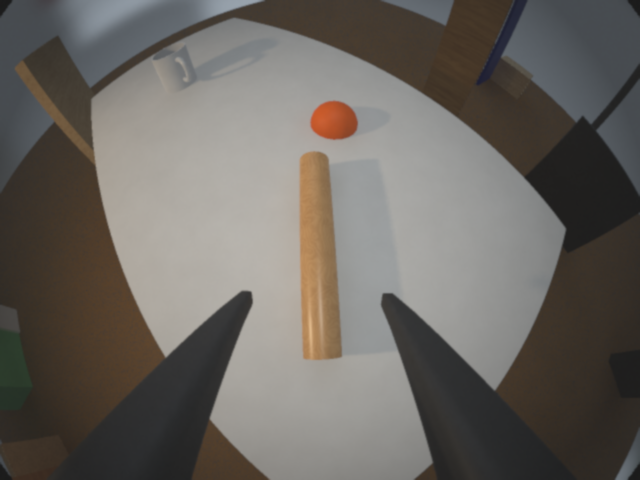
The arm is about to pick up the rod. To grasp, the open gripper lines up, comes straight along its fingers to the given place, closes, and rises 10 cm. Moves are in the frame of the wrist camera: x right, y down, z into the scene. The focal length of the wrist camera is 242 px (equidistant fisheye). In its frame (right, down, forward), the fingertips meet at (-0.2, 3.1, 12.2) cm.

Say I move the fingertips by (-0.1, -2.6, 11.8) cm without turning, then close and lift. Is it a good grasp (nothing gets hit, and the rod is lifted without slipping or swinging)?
Yes.

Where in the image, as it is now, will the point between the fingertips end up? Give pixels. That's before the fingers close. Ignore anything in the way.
(316, 244)

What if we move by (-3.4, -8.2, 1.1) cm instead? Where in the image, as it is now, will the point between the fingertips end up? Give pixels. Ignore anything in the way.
(259, 152)

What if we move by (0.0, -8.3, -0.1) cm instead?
(317, 142)

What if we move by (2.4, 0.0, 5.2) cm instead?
(350, 282)

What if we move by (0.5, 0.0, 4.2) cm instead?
(324, 284)
